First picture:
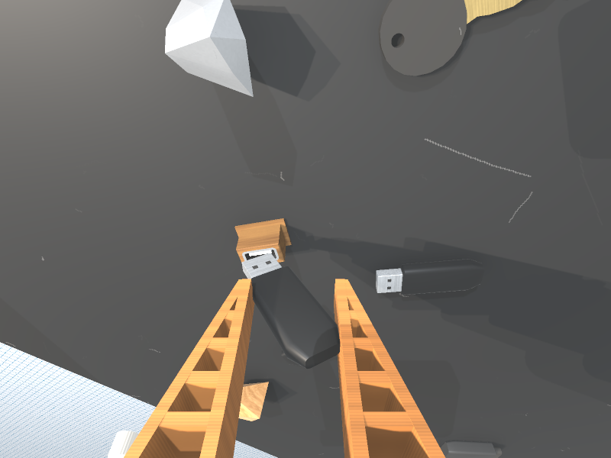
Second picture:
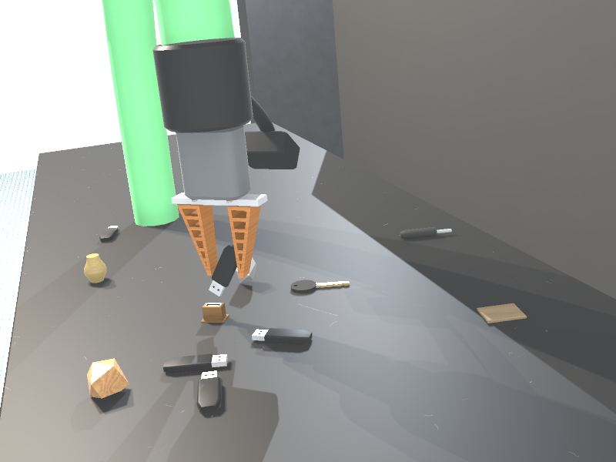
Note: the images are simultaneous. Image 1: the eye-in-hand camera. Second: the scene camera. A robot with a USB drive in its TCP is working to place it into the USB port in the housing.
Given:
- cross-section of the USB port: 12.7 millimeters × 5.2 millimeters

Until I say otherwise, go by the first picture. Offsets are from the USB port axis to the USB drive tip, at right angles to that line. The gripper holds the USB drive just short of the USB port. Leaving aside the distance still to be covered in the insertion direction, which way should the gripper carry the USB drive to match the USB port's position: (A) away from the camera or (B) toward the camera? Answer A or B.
A
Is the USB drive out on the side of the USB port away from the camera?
No
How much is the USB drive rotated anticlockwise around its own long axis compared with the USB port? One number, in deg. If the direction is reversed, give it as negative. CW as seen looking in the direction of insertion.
-11
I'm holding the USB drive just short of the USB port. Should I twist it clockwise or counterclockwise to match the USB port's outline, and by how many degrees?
Counterclockwise, 11 degrees.
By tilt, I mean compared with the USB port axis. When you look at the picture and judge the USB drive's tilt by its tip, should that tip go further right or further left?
The tip should go further right.
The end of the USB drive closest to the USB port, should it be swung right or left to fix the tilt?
It should be swung right.
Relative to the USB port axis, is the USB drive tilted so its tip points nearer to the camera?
No
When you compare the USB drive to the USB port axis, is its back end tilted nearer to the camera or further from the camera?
Nearer
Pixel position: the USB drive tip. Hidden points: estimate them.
(256, 261)
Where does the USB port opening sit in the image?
(260, 256)
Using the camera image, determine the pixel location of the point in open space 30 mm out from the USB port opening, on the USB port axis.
(251, 314)
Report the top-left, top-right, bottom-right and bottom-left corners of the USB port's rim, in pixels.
(244, 253), (273, 249), (276, 258), (247, 262)
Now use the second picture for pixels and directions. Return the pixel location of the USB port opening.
(213, 304)
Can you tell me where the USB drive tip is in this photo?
(215, 292)
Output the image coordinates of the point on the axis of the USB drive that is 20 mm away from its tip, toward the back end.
(222, 274)
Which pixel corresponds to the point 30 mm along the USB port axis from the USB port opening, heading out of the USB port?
(208, 274)
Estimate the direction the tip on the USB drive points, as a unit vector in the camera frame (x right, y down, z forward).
[-0.41, 0.83, 0.37]
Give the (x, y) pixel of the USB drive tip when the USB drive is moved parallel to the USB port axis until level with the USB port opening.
(216, 302)
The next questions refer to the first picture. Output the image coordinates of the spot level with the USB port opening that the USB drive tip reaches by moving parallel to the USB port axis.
(259, 245)
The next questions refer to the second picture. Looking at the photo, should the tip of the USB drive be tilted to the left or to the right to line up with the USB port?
To the right.
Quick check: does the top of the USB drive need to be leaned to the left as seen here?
Yes.
